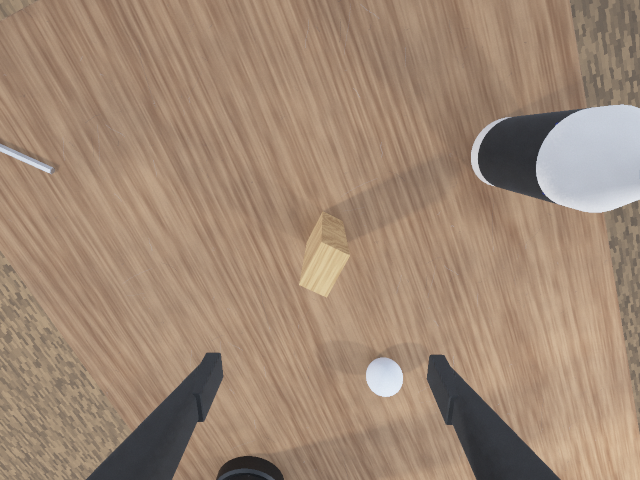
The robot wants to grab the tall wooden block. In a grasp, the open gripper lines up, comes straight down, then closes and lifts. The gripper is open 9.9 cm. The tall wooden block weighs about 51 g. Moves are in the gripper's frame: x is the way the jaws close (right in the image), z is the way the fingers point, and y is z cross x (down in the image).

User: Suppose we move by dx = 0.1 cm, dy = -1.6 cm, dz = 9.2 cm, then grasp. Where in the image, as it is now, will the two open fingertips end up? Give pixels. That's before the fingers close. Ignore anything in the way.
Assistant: [259, 264] and [393, 265]

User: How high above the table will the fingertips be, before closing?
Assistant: 9.6 cm

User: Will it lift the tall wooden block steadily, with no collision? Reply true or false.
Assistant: true

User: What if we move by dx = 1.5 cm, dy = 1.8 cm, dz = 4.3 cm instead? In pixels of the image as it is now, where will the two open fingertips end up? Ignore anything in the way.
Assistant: [268, 345] and [428, 346]

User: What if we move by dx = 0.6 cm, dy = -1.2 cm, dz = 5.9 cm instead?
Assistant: [256, 289] and [410, 290]

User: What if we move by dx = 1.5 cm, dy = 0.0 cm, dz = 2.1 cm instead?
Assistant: [262, 340] and [444, 342]
